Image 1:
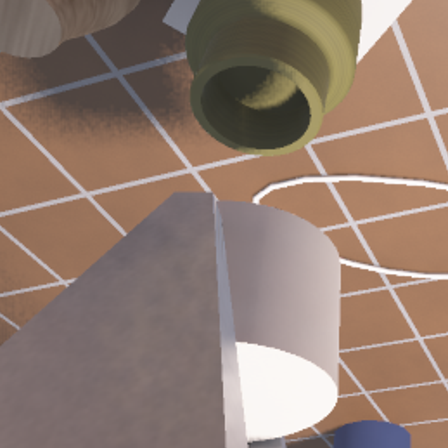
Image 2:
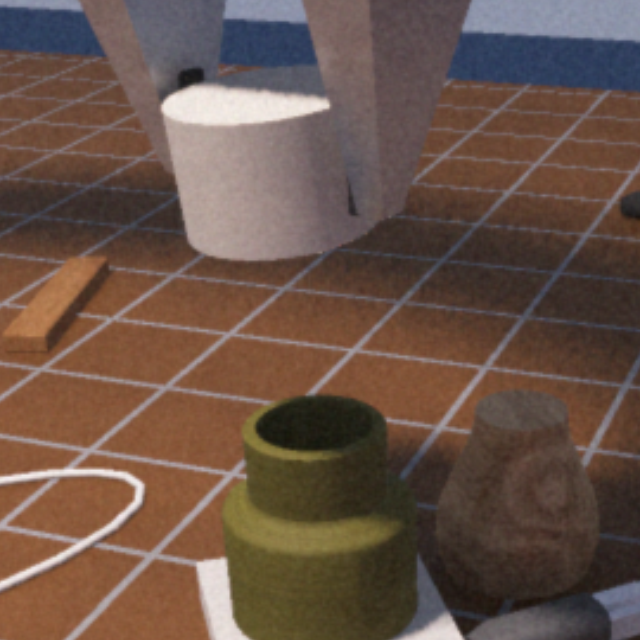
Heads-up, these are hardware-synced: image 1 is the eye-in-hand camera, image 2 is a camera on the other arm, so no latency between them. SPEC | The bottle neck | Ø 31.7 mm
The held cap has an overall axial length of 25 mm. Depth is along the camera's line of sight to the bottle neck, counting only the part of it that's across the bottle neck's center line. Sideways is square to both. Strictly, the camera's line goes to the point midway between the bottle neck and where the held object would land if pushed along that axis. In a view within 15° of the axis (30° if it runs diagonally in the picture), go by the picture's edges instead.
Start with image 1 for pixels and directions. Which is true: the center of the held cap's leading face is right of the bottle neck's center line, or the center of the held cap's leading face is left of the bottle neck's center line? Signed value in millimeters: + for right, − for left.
4.9
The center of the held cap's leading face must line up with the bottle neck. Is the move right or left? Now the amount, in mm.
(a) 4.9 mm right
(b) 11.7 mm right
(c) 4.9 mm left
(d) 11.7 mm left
c
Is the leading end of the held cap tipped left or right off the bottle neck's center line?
left
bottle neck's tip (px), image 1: (256, 110)
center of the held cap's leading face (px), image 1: (237, 265)
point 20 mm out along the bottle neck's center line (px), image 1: (238, 169)
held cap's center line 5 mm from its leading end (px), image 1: (233, 288)
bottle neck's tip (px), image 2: (314, 424)
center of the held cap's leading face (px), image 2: (284, 224)
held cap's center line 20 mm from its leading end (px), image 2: (268, 120)
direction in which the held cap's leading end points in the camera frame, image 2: [0.10, 0.81, 0.58]
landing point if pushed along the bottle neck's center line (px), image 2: (298, 433)
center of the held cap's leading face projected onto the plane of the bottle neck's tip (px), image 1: (278, 110)
